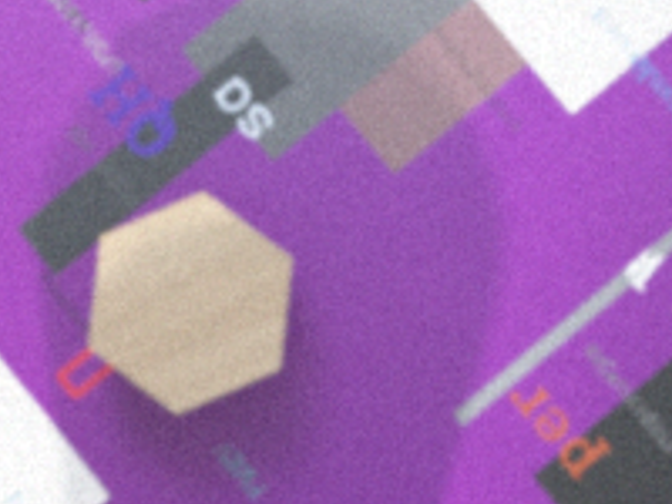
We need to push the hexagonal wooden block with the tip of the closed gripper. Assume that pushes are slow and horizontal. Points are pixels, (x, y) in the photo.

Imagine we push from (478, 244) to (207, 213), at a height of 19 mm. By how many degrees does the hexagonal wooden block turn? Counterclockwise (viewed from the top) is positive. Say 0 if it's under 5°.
35
